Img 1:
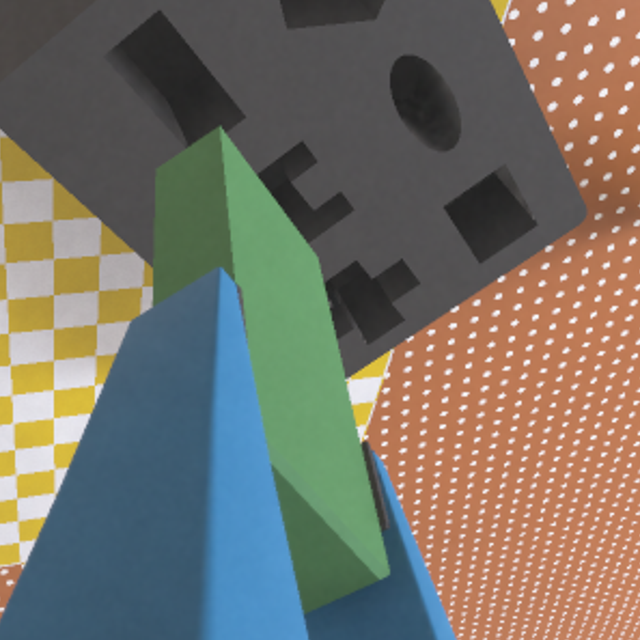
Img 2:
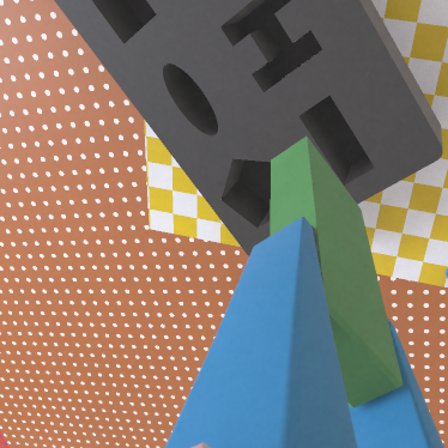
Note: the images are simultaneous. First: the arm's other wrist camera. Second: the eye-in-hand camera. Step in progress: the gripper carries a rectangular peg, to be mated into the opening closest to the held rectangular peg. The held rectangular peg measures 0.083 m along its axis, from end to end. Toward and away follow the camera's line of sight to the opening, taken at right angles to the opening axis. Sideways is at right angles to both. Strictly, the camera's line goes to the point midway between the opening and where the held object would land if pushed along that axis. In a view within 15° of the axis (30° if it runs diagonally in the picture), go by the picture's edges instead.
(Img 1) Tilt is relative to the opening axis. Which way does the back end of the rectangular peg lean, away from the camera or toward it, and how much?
Toward the camera, 13 degrees.
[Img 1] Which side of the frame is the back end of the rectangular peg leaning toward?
Left
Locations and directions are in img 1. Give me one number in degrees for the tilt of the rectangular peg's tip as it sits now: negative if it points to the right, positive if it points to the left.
-10°
